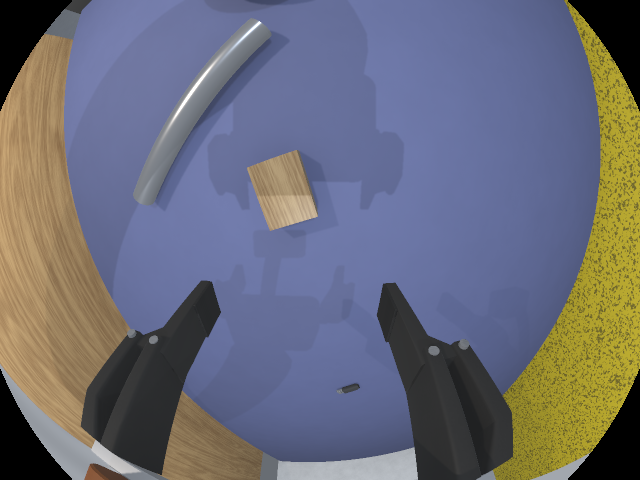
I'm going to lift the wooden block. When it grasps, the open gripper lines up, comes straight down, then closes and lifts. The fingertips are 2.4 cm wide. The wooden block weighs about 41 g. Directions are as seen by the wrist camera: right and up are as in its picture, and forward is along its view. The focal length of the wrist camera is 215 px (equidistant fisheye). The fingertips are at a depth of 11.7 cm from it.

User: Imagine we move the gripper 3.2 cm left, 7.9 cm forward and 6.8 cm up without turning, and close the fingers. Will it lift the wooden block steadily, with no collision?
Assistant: Yes.
